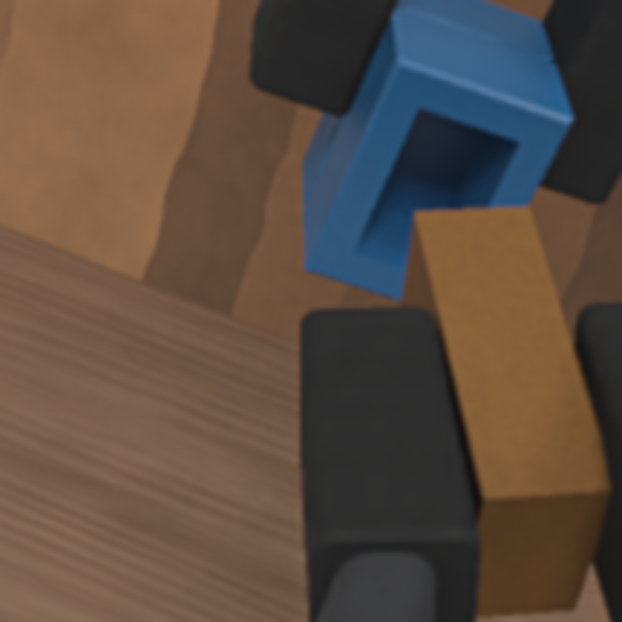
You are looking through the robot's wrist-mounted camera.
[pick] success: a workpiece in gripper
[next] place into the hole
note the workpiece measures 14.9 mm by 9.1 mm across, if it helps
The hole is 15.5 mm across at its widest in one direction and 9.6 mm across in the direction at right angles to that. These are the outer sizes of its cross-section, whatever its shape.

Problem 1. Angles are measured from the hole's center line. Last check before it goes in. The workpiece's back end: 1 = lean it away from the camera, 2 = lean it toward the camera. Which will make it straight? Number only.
2

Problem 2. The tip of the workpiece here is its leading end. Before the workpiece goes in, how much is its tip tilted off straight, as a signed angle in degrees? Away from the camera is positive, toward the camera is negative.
-17°

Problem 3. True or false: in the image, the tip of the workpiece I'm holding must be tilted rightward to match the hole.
True

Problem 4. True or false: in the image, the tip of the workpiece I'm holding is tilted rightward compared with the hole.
False

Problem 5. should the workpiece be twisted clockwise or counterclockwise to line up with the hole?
clockwise

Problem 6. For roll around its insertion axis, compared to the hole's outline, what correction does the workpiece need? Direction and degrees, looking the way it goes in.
Clockwise 18°

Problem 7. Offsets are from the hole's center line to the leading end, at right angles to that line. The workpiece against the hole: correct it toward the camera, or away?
away

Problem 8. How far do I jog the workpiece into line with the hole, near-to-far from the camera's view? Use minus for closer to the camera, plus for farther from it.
+1.2 mm

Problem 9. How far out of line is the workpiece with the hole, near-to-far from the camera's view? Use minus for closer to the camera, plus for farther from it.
-1.2 mm

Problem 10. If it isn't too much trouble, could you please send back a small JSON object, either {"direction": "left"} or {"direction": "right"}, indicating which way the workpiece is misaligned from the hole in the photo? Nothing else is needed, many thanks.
{"direction": "right"}

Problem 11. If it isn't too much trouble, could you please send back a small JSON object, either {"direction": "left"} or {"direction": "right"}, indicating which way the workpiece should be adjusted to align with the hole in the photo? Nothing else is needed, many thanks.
{"direction": "left"}

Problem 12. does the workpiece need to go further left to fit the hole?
yes

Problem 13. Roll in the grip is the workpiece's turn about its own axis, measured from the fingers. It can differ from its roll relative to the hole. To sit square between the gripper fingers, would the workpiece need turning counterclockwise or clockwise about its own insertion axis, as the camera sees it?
Counterclockwise
